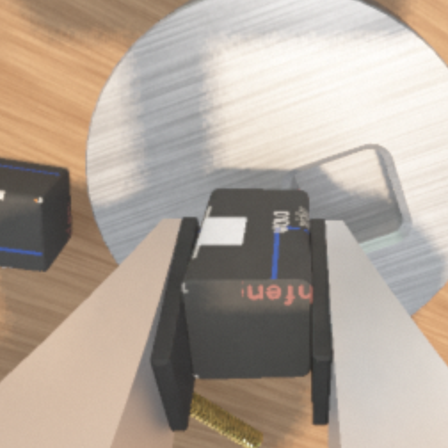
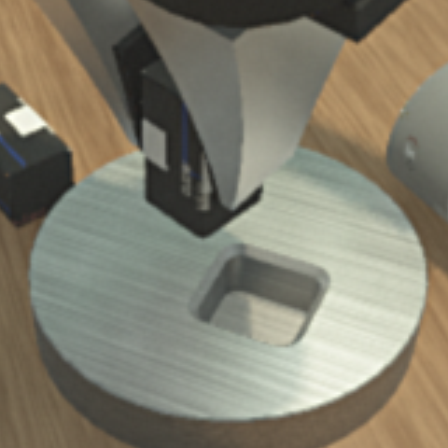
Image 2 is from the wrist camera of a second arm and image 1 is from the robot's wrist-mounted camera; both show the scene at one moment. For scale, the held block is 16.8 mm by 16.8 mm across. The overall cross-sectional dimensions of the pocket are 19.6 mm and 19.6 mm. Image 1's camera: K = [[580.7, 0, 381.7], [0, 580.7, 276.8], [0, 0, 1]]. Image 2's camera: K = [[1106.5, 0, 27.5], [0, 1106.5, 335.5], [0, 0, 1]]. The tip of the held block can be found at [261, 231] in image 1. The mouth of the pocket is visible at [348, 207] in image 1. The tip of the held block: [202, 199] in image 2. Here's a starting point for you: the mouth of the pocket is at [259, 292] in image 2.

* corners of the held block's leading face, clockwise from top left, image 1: [209, 187], [309, 188], [308, 271], [217, 271]
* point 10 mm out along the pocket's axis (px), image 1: [352, 229]
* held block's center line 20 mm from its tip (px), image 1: [254, 292]
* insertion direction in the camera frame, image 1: [-0.12, -0.53, 0.84]
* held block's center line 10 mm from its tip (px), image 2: [203, 159]
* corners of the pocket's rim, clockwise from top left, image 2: [232, 245], [326, 274], [289, 344], [191, 311]
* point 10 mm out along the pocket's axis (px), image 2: [262, 256]
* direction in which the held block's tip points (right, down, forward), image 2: [0.10, 0.65, 0.75]
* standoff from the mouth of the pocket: 13 mm
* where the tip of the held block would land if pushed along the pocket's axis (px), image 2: [201, 246]
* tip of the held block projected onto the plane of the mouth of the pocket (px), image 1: [265, 201]
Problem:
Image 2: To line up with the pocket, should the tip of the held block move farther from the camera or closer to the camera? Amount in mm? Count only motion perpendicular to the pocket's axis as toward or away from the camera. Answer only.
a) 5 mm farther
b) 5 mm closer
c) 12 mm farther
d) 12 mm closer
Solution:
d
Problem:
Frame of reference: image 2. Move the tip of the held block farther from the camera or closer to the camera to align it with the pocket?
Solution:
closer
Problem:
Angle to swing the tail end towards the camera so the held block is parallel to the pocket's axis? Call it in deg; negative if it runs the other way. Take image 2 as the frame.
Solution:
0
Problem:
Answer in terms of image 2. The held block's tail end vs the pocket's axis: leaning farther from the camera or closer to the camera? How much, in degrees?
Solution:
0°
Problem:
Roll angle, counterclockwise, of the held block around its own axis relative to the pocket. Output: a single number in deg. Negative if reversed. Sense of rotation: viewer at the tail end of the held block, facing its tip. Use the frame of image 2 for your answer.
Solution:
-21
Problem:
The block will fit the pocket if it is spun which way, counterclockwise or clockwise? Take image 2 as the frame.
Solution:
counterclockwise
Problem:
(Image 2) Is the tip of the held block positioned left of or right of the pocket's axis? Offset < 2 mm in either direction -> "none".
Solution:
left
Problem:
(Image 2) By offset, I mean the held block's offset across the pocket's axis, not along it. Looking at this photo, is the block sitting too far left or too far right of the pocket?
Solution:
It's sitting too far left.
